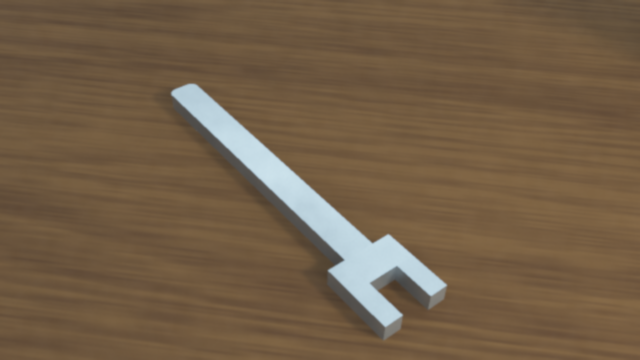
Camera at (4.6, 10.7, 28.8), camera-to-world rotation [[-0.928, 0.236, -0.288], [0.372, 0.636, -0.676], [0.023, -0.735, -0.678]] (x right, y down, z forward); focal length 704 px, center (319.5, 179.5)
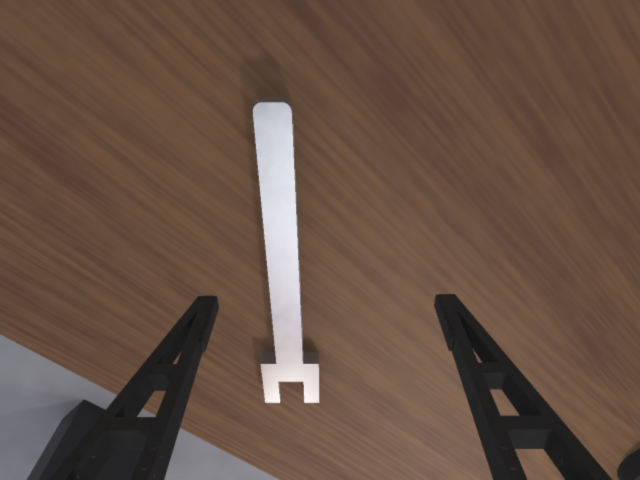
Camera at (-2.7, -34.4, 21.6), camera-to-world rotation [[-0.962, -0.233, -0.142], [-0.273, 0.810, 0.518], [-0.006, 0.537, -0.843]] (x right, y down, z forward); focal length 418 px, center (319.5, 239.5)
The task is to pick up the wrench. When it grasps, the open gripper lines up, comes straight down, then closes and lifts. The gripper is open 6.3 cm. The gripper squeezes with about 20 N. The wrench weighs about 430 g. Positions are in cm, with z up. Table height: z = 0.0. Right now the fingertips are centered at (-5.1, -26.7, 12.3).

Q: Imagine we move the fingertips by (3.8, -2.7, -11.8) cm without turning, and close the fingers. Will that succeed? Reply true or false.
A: false
